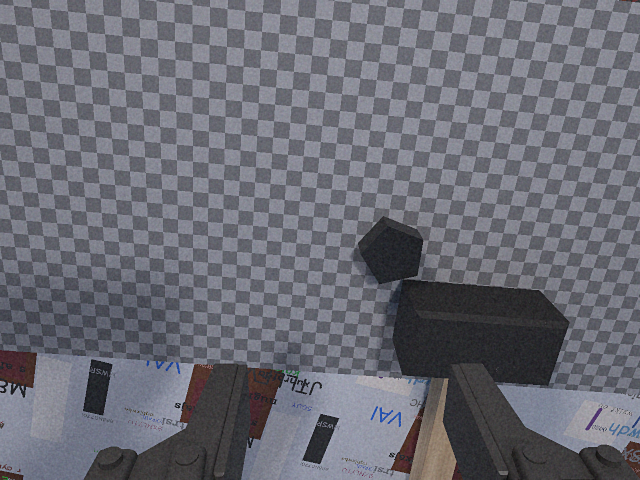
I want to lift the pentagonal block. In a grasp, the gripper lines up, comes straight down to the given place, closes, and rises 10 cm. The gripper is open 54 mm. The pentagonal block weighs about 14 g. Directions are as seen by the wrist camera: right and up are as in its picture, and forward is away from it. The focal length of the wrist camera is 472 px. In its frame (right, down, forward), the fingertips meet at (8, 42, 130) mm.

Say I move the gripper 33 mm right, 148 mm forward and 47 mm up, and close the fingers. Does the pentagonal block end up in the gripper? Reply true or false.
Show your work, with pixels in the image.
Open fingertips: (344, 231) and (435, 231)
Their height above the table: 9 mm
Way in: clear.
The fingers overlap it by 9 mm from their tips.
Width at the pads: 34 mm
Once gripped, the pads press on it about 20° from head-on.
Weight: about 14 g
Center of mass: (391, 250), 10 mm horizontally from the middle of where it's gripped
The pads can hold that.
Answer: true

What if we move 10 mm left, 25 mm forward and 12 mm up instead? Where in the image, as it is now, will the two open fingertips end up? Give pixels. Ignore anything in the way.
(231, 333) and (395, 333)

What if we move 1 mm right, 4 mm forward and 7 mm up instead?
(254, 365) and (444, 365)

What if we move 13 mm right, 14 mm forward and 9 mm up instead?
(298, 348) and (475, 348)

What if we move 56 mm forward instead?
(270, 347) and (408, 347)
